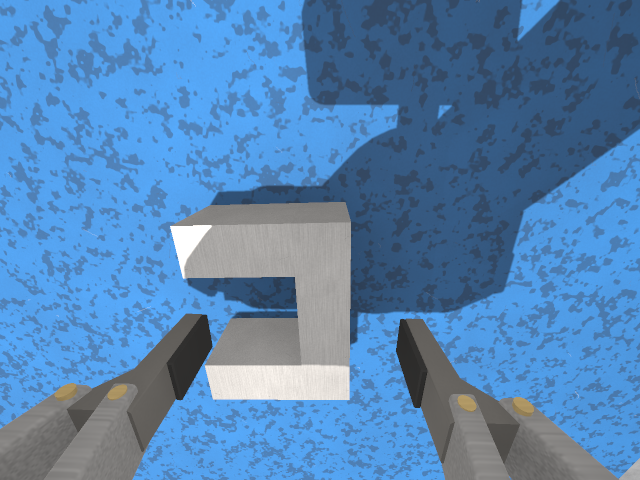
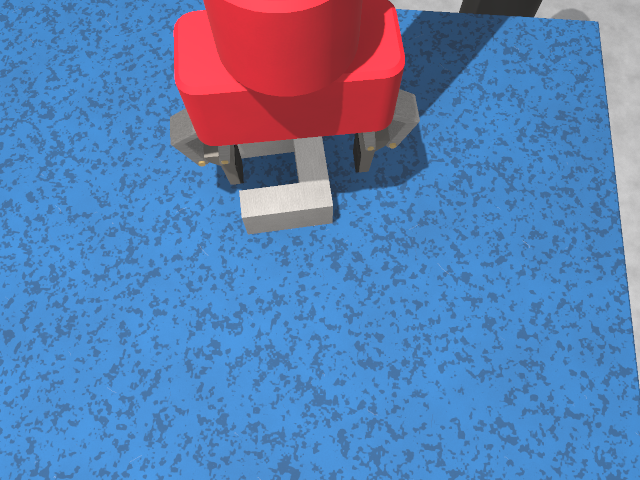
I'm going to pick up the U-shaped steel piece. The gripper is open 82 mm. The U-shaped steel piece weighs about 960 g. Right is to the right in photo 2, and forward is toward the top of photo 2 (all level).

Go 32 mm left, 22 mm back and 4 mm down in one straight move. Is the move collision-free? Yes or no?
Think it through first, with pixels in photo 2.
Path of the gripper's tip: (298, 167) to (255, 196)
Height above the table: 29 mm to 26 mm
After 24 mm, a finger hits the U-shaped steel piece at (329, 186).
Answer: No
